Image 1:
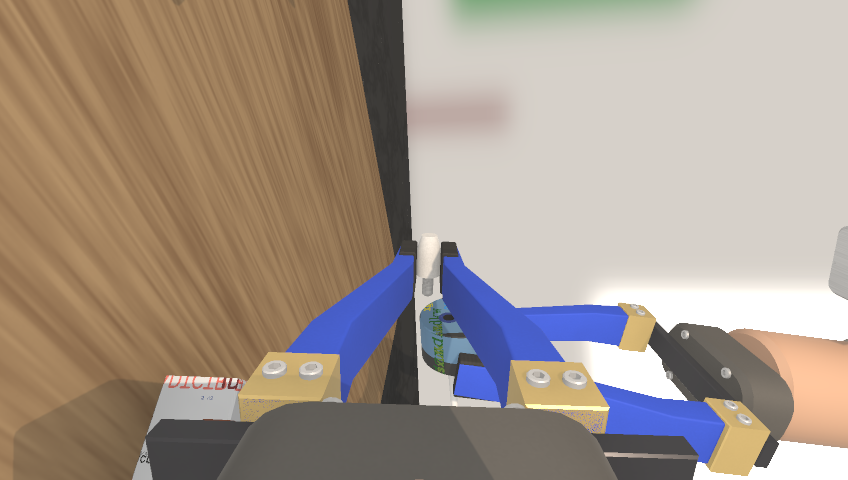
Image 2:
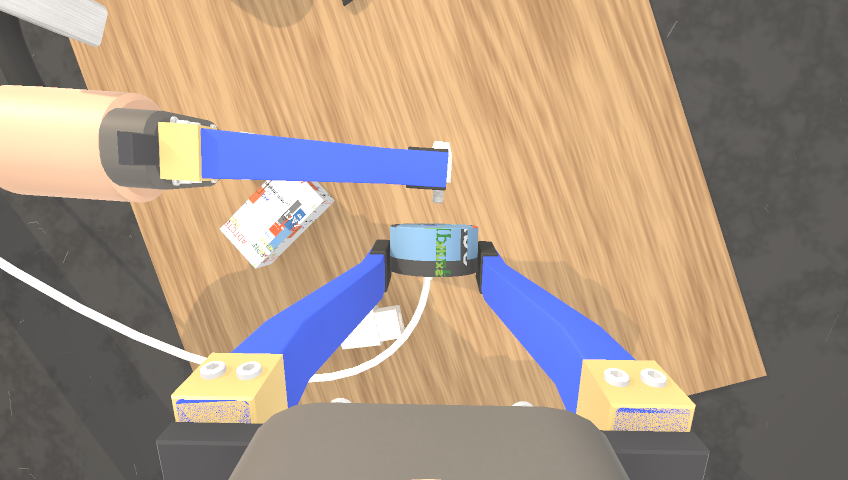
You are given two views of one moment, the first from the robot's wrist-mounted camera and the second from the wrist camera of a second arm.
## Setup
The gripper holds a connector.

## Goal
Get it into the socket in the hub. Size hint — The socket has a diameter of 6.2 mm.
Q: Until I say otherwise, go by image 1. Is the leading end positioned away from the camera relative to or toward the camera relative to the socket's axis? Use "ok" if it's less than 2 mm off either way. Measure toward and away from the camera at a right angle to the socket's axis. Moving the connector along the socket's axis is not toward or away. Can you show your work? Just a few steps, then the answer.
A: Image 1: leading end at (427, 294), socket at (449, 317)
Image 2: leading end at (437, 203), socket at (428, 224)
Let g be the gap along the axis, d the offset away from image 1's camera, and s the offset to the right in image 1
s ≈ -10.3 mm
In image 1 it looks 11.5 mm out along the axis: 0.87 g + 0.5 d + 0.01 s = 11.5
In image 2 it looks 4.4 mm across the axis (right is positive): 1.0 d = 4.4
Solving: g = 10.8 mm, d = 4.4 mm
Final answer: away
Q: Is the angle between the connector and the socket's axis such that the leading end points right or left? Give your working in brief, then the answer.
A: Leading end at (427, 294)
30 mm back along its center line: (429, 237)
If it were straight, that would be at (423, 238)
The difference has a component of 5.4 px right
At about 2.08 px/mm, that's 5.4 / 2.08 = 2.6 mm
Its back end leans asin(2.6 / 30) = 5° that way, so its leading end points left
Final answer: left
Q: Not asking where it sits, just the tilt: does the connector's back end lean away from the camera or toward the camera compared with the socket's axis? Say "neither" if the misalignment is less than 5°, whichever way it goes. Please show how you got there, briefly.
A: If it were straight, the connector would be seen about 64° from end-on
It's seen about 67° from end-on
Its back end leans 67 - 64 = 3° away from the camera, so its leading end points toward the camera
Final answer: neither
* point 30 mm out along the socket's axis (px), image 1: (446, 261)
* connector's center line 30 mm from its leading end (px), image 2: (441, 144)
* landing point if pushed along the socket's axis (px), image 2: (437, 223)
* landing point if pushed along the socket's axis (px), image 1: (428, 314)
